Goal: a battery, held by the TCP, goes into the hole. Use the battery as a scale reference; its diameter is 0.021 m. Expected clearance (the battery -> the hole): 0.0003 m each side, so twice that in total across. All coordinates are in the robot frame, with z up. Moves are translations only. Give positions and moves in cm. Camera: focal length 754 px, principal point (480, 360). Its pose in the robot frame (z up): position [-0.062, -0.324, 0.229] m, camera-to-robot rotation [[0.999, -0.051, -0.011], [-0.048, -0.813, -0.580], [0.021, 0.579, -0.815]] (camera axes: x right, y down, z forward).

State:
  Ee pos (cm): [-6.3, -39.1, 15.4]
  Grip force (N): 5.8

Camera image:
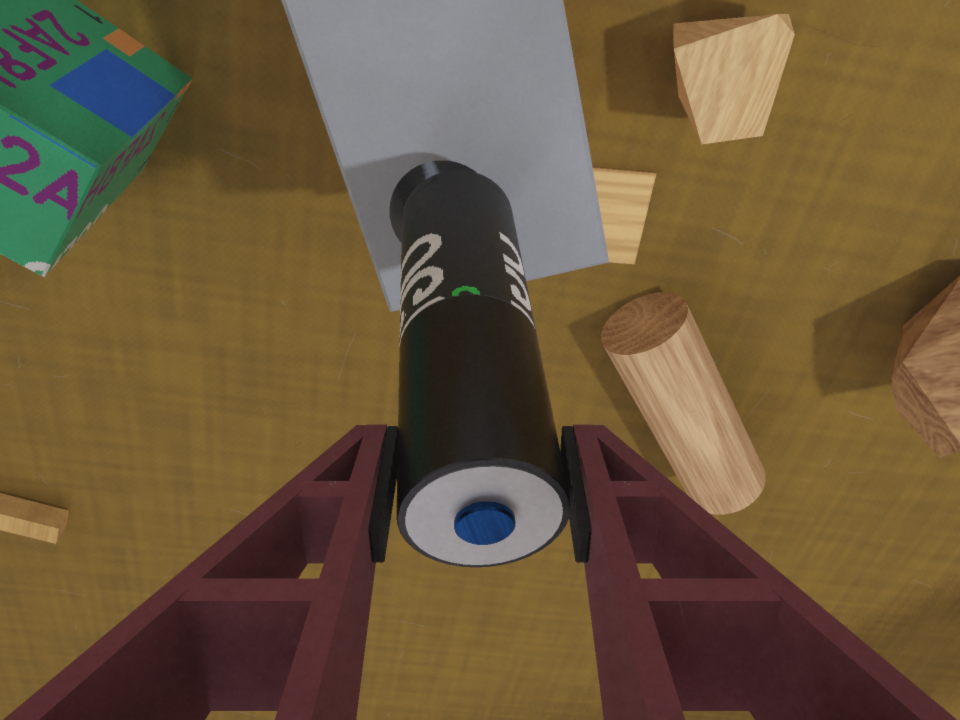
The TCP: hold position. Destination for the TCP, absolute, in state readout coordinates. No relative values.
[-6.3, -39.1, 15.4]
